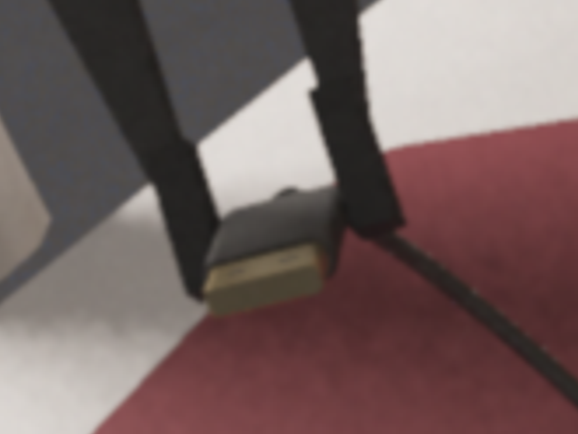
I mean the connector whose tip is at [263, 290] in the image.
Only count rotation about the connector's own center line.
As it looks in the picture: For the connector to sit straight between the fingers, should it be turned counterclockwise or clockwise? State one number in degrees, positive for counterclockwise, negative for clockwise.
7
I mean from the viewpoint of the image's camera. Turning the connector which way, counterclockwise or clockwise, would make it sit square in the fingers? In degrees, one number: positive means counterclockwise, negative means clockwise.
7
